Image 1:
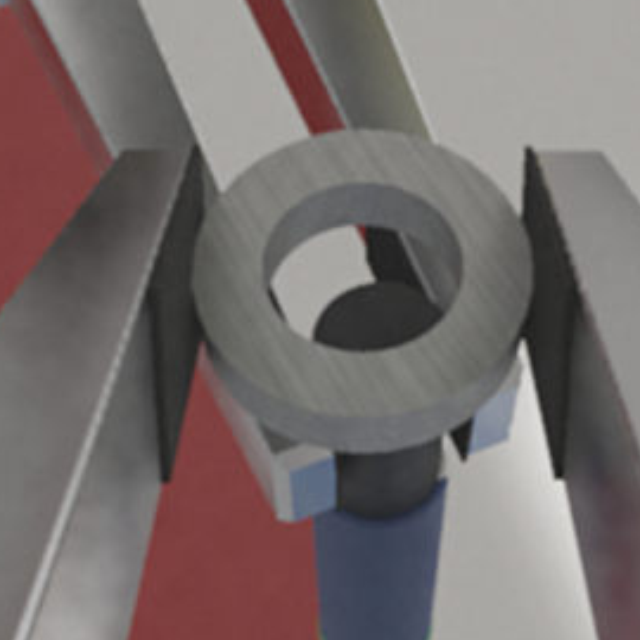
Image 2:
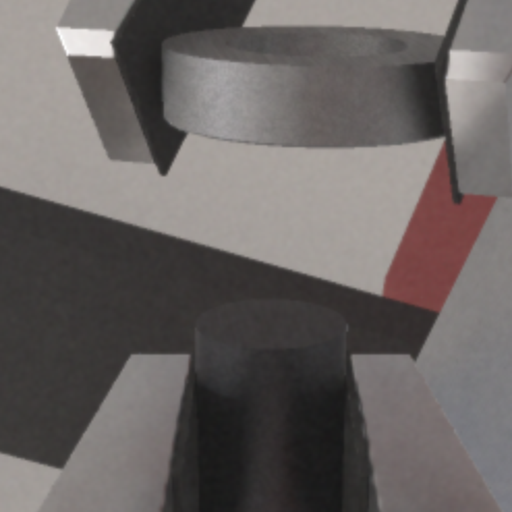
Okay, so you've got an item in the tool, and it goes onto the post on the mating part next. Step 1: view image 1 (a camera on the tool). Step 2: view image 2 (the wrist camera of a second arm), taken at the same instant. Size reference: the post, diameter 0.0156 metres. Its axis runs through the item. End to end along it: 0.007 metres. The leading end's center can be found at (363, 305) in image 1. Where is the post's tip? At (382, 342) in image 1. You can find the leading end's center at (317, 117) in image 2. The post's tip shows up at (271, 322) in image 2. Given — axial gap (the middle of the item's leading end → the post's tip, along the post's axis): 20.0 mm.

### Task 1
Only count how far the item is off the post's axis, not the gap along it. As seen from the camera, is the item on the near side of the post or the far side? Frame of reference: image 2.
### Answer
far
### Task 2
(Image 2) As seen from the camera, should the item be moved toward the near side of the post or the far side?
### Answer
near
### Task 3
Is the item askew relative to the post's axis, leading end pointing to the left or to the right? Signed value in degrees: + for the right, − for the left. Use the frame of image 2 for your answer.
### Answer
0
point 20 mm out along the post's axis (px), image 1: (384, 241)
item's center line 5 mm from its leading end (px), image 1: (363, 277)
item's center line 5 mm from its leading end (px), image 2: (318, 67)
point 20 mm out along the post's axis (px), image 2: (271, 128)
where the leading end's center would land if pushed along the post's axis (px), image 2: (314, 304)
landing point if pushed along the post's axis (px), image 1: (363, 402)
